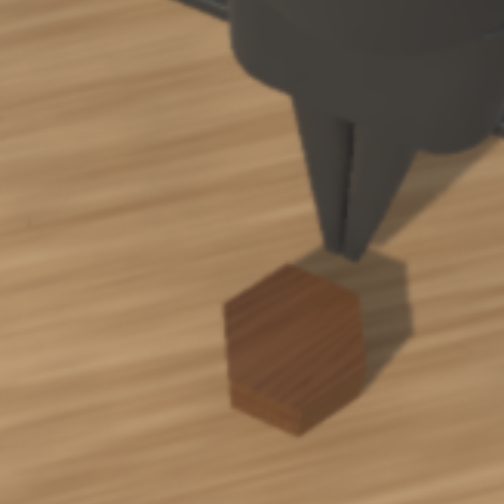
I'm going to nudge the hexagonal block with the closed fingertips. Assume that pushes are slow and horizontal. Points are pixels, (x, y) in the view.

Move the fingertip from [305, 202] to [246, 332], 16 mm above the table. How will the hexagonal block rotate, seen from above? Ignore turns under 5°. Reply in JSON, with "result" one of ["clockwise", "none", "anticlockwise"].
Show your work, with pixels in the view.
In the view, it goes mostly down.
The center of mass is at [293, 352].
The push's line passes left of the center of mass.
Pushing down, left of the center of mass, turns it counterclockwise.
Answer: {"result": "anticlockwise"}
